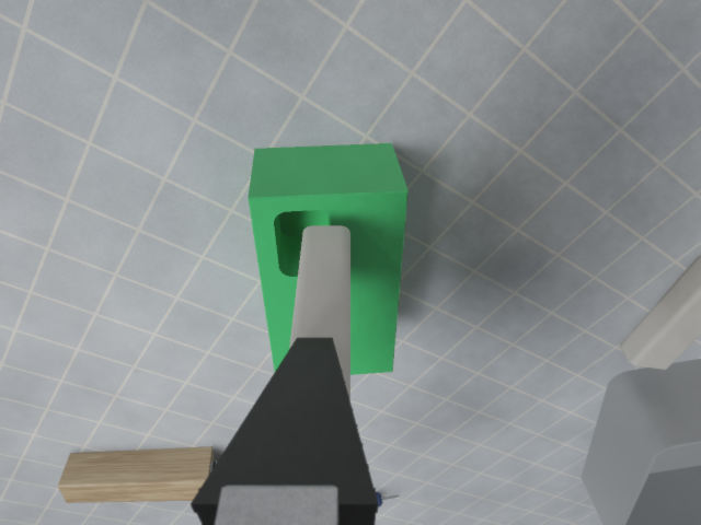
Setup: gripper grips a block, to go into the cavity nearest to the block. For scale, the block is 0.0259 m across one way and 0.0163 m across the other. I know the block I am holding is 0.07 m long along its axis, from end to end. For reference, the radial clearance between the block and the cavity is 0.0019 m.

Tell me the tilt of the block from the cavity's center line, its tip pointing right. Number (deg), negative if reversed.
5
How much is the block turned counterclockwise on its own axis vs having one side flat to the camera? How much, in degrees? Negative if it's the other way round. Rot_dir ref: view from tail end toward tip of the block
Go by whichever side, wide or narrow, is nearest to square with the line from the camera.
4
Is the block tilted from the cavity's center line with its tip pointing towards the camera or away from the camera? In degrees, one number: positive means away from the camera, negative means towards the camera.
-2
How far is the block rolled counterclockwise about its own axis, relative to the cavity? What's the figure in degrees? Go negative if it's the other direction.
0
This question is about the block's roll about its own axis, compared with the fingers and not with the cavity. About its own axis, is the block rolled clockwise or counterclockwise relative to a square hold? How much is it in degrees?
0°
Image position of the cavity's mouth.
(304, 245)
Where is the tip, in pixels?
(327, 253)
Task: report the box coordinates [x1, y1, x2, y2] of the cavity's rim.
[272, 209, 332, 277]
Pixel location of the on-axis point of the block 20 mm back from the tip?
(325, 293)
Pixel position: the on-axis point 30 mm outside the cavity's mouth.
(305, 301)
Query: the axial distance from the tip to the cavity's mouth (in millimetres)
6.5
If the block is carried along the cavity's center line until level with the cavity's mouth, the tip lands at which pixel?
(326, 242)
